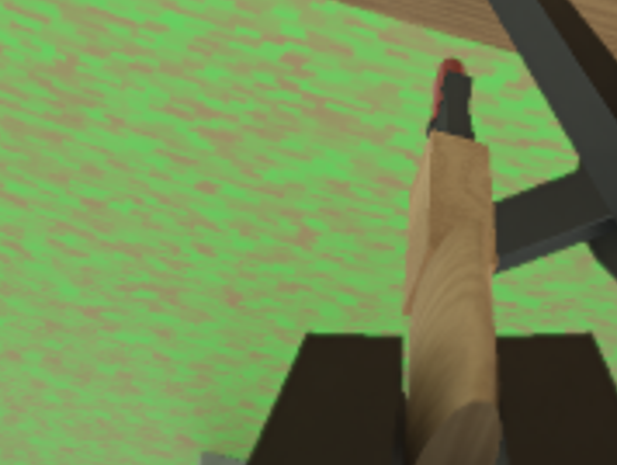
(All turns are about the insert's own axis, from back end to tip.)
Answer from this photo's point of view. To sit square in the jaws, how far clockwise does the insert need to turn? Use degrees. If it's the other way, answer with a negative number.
-17.1

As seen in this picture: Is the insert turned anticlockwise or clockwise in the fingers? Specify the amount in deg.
clockwise, 17.1°

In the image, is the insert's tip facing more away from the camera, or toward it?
away
